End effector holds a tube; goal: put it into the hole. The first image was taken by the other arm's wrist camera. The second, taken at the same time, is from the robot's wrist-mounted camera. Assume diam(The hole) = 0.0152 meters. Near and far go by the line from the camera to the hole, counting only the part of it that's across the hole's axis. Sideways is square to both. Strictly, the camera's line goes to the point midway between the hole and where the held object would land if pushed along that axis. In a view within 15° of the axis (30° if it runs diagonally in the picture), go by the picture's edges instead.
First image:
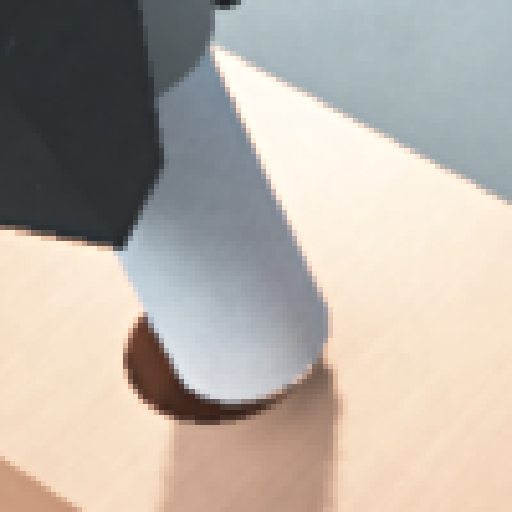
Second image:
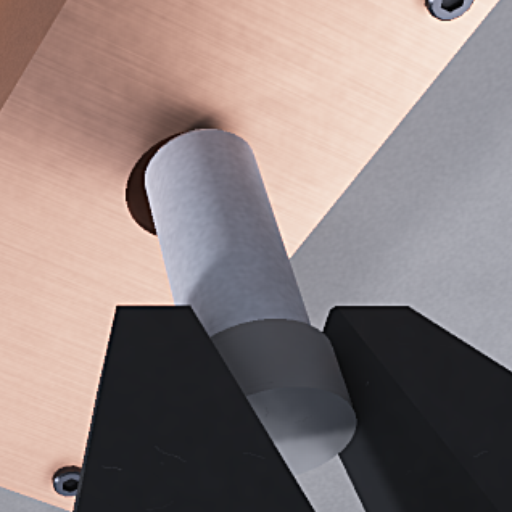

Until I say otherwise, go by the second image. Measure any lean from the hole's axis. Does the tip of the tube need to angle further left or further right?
Further left
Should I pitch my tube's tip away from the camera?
Yes.
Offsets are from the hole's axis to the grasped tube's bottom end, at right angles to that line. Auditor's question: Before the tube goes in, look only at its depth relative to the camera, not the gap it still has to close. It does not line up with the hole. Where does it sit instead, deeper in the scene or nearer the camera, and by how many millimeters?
Nearer the camera, 3 mm
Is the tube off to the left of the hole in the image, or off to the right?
It's off to the right.
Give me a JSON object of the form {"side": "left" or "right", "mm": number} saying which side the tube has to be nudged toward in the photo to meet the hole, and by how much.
{"side": "left", "mm": 2}
